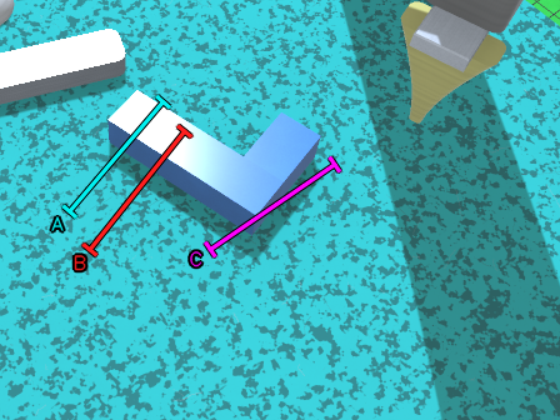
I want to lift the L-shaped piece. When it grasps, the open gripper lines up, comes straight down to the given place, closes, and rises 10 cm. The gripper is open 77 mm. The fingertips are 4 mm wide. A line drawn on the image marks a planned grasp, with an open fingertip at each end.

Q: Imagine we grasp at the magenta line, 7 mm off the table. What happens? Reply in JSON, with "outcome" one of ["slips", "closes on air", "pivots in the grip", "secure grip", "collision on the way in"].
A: {"outcome": "slips"}
